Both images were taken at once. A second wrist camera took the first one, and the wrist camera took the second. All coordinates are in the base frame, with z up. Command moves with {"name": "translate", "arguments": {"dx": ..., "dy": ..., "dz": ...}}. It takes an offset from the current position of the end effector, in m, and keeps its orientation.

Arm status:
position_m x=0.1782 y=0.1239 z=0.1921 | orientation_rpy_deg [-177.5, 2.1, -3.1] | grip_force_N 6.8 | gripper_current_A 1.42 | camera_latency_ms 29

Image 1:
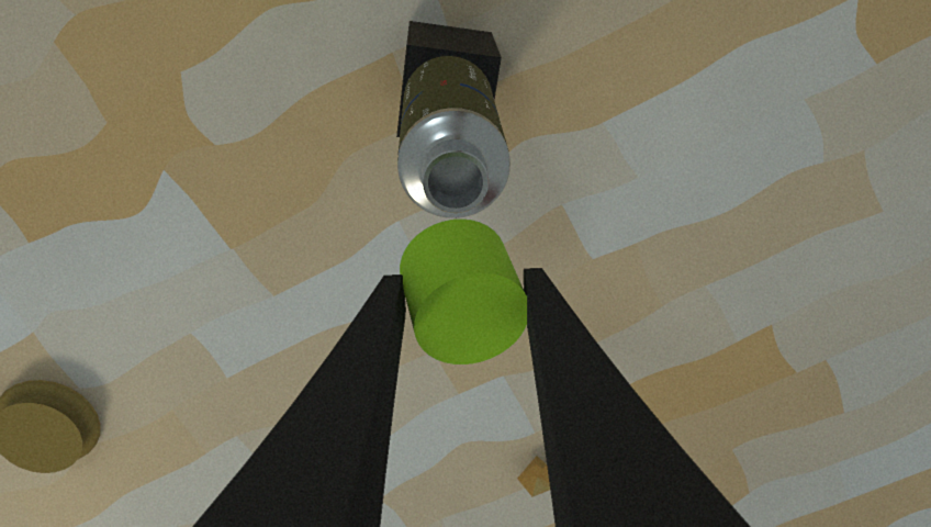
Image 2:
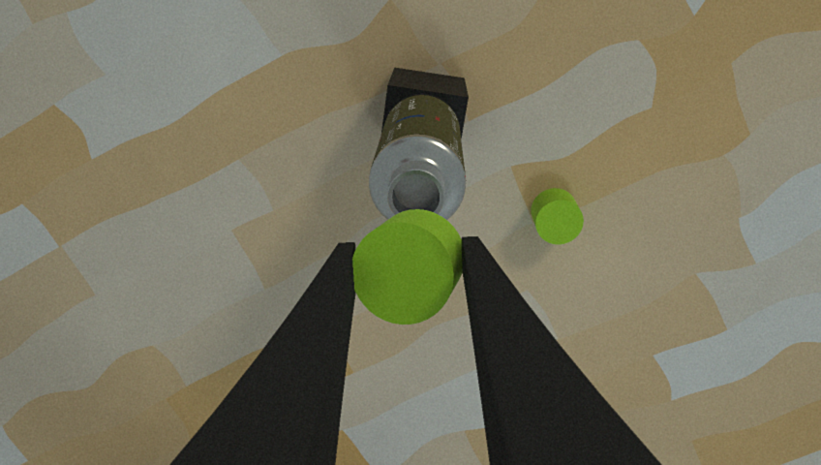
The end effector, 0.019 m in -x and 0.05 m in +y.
{"name": "translate", "arguments": {"dx": -0.0190, "dy": 0.0500, "dz": 0.0000}}
